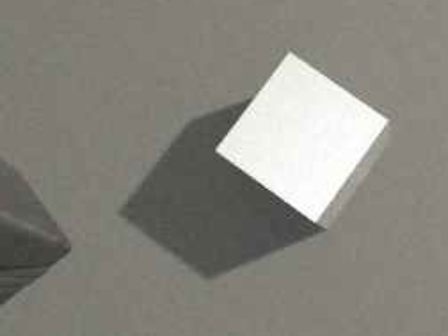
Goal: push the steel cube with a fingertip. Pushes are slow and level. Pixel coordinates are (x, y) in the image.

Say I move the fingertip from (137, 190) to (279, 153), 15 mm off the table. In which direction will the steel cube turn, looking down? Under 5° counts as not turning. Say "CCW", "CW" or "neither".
CW
